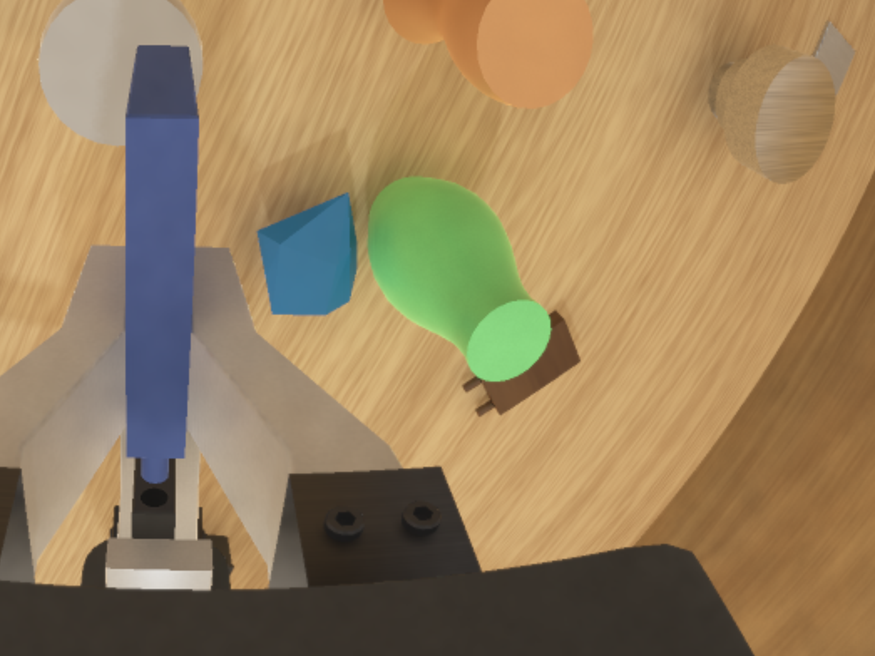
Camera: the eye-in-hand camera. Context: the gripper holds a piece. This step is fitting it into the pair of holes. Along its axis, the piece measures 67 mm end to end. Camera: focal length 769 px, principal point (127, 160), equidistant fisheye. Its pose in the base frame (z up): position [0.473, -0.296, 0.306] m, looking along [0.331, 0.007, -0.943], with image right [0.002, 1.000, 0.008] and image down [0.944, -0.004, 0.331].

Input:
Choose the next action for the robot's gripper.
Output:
It's lined up and straight, so slide it straight in.
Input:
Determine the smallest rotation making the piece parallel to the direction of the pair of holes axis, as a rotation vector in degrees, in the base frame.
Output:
[0, 0, 0]
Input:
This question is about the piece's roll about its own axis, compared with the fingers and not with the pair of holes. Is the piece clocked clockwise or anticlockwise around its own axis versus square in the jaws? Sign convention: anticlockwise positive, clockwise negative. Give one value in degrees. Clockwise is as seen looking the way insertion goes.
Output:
0.0
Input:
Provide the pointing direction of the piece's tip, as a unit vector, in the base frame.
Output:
[1.00, 0.00, -0.02]
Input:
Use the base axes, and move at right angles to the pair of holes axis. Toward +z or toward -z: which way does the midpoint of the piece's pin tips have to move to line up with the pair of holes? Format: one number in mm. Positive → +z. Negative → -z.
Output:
0
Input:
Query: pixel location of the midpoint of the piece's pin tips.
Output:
(156, 420)
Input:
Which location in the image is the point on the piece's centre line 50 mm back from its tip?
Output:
(161, 176)
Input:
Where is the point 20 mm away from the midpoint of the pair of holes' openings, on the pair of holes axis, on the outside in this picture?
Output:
(157, 358)
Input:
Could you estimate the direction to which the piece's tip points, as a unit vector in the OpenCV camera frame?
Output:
[0.00, 0.94, 0.35]
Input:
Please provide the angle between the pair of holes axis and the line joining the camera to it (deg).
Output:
48.6°
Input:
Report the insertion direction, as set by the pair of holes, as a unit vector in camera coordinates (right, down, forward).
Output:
[0.00, 0.94, 0.35]
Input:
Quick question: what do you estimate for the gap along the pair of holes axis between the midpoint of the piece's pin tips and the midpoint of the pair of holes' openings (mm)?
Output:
5 mm
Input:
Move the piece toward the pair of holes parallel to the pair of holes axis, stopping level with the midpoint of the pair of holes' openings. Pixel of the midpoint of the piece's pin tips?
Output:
(155, 440)
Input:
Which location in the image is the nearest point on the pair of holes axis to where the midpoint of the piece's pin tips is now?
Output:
(156, 420)
